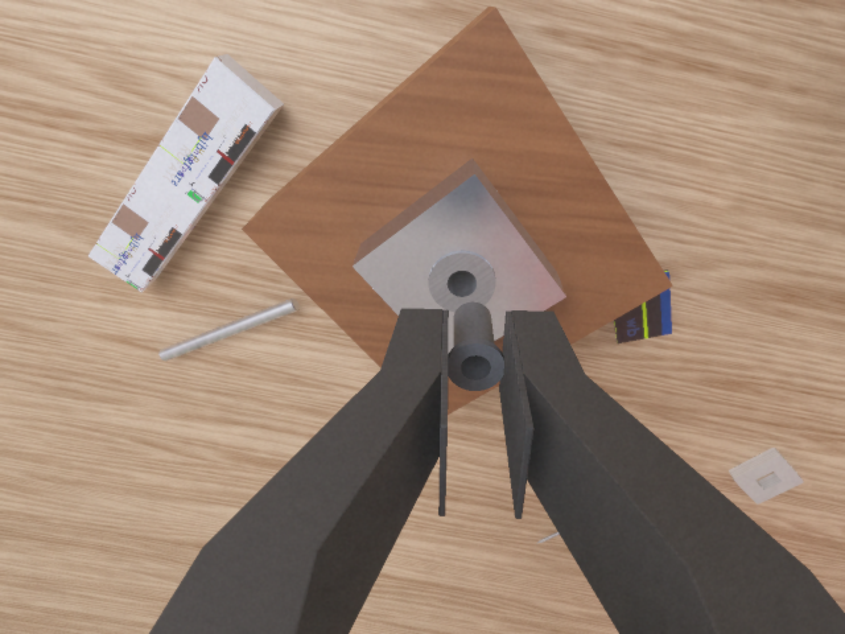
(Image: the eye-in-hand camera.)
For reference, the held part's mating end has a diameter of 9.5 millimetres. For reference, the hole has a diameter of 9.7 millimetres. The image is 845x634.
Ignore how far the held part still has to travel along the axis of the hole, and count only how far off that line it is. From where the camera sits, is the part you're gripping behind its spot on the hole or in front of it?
In front

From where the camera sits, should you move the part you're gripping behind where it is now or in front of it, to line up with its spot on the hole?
Behind

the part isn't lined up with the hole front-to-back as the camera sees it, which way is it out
forward, toward the camera

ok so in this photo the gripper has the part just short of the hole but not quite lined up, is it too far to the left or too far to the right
too far to the right

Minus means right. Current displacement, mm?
-2.4 mm
